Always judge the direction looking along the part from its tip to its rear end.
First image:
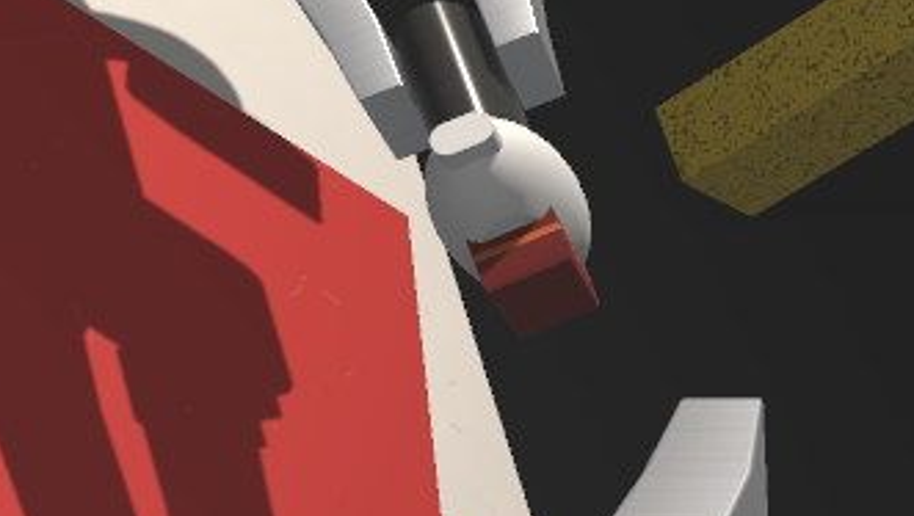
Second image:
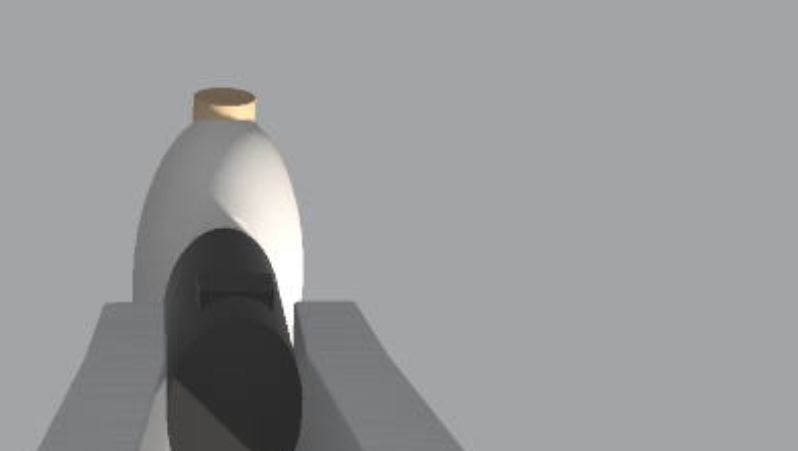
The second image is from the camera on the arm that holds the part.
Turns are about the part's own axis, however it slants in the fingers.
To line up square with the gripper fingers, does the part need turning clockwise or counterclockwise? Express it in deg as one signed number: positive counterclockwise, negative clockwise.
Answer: -2
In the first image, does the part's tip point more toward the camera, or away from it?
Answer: toward
